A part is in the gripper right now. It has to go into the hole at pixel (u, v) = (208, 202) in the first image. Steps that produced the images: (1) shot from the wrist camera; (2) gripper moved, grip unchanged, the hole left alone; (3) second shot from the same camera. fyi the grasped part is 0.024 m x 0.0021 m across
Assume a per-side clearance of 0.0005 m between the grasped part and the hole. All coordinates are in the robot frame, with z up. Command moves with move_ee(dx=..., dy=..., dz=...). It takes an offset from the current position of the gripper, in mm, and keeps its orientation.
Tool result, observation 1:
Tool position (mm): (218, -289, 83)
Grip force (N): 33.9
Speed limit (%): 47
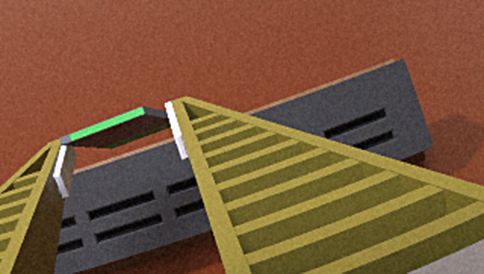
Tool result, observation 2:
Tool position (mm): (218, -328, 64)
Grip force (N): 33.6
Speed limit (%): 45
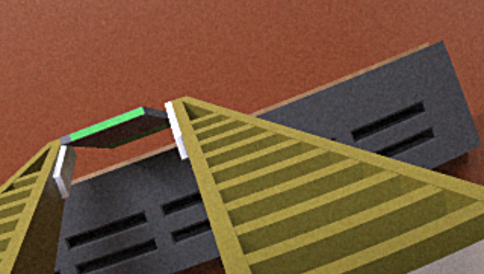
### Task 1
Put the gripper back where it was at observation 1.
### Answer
move_ee(dx=0, dy=39, dz=19)
